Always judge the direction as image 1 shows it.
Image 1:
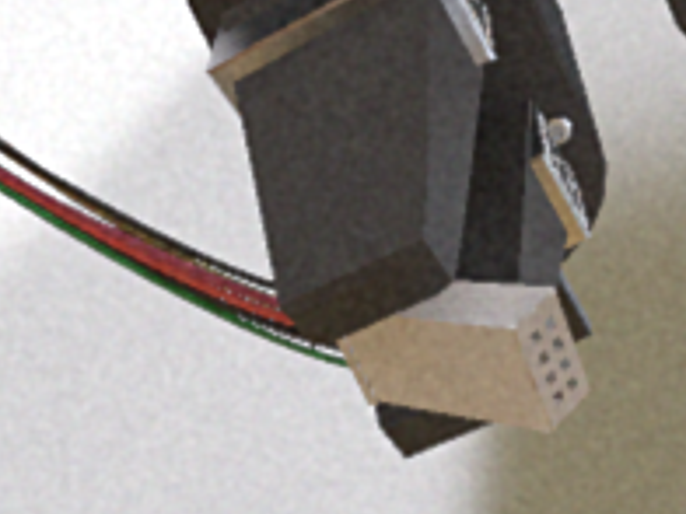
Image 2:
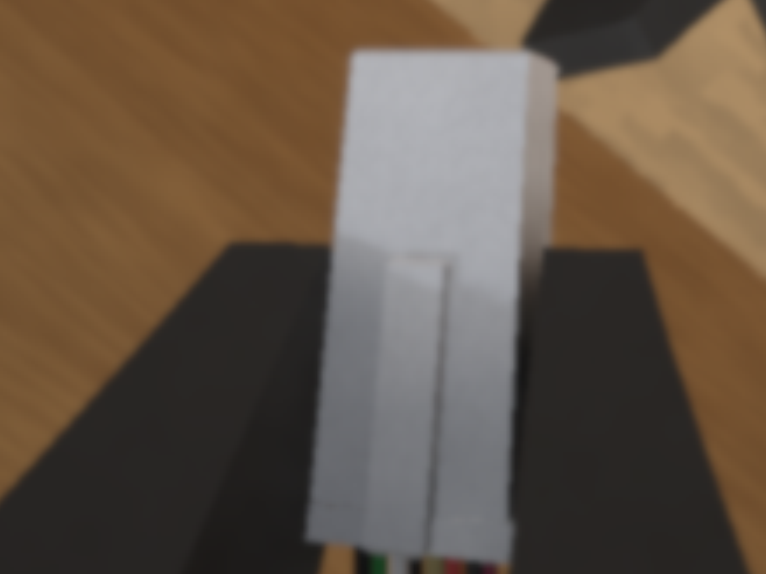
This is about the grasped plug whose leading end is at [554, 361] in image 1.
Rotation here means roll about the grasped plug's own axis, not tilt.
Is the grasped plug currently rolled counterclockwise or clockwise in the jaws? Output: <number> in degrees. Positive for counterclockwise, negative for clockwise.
-13
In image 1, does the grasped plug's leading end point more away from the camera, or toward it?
toward
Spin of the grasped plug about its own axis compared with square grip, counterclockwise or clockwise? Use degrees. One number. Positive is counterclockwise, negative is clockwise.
-13
